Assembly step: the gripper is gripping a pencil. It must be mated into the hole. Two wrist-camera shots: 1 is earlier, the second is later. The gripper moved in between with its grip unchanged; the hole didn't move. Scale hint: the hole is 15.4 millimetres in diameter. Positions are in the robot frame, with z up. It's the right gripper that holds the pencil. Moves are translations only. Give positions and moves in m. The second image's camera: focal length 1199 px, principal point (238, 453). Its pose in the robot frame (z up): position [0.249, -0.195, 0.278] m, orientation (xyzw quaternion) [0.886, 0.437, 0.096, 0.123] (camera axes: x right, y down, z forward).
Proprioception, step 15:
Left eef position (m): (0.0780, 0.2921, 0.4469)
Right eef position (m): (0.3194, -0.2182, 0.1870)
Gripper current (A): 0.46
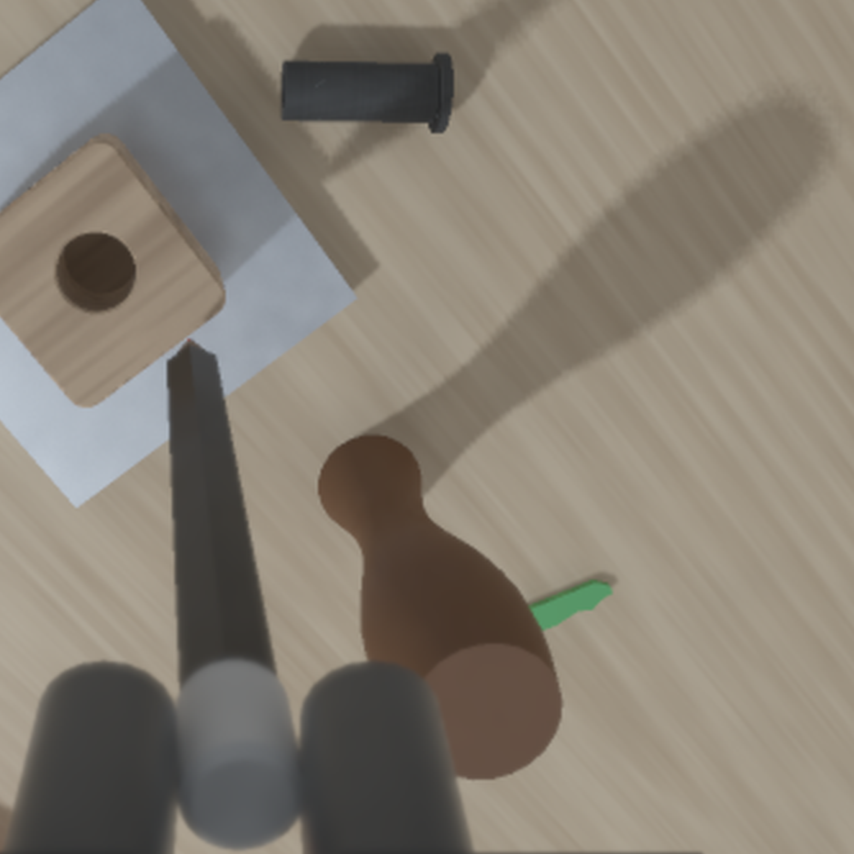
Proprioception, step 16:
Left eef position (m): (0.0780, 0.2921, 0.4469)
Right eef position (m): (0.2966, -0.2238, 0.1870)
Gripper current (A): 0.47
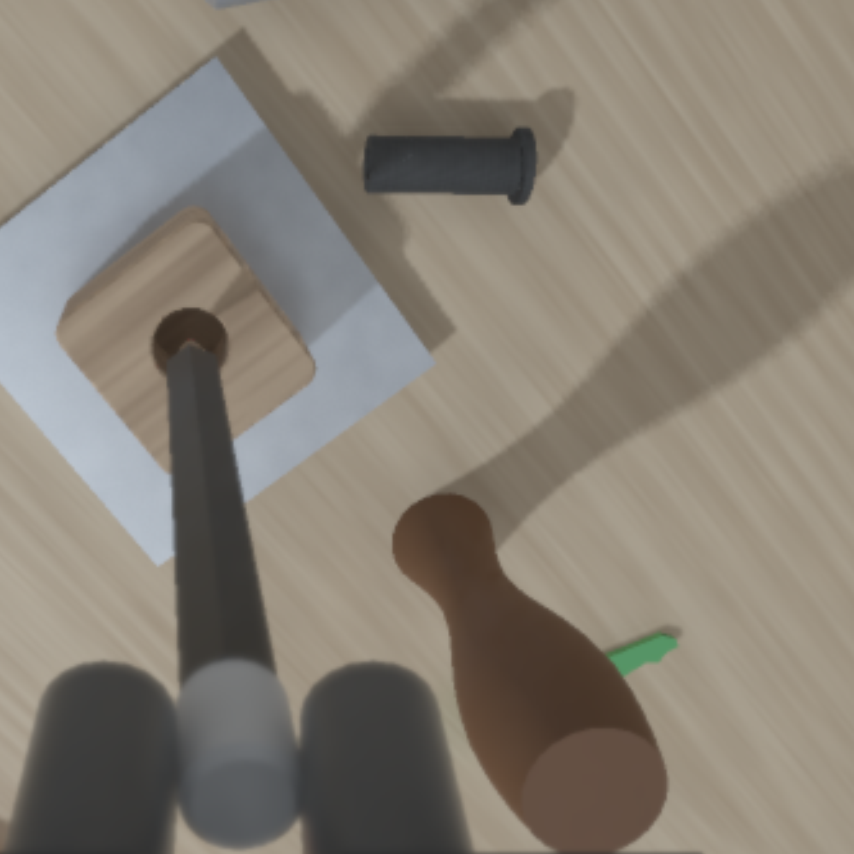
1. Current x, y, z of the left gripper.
(0.0780, 0.2921, 0.4469)
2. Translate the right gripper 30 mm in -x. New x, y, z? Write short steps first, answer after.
Now at (0.2966, -0.2238, 0.1870)
Move by (-0.0300, 0.0000, 0.0000)
x: 0.2966 - 0.0300 = 0.2666
y: -0.2238 + 0.0000 = -0.2238
z: 0.1870 + 0.0000 = 0.1870
Final answer: (0.2666, -0.2238, 0.1870)
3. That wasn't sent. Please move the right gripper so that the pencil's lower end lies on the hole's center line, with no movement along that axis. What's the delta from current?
(0.0018, -0.0010, 0.0000)
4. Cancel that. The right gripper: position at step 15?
(0.3194, -0.2182, 0.1870)
